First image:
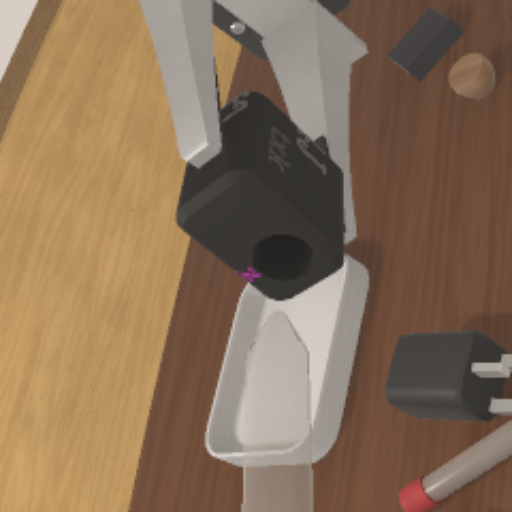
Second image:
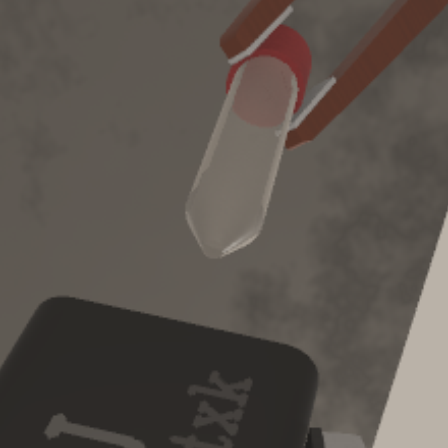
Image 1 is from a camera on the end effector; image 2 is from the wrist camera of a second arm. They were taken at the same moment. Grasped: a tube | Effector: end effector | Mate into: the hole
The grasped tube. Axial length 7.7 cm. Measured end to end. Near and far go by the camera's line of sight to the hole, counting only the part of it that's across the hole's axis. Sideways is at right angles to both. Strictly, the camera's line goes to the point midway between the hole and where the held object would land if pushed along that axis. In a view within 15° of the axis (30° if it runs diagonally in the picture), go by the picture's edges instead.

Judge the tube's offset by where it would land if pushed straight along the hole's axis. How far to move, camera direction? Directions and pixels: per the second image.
6.9 mm away from the camera.
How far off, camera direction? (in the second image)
6.9 mm too close to the camera.
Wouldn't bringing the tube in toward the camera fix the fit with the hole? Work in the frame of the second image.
No
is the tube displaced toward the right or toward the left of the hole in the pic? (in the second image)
toward the right
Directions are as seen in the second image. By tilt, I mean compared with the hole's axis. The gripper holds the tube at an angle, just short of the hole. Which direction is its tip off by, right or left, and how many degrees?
Right, 3 degrees
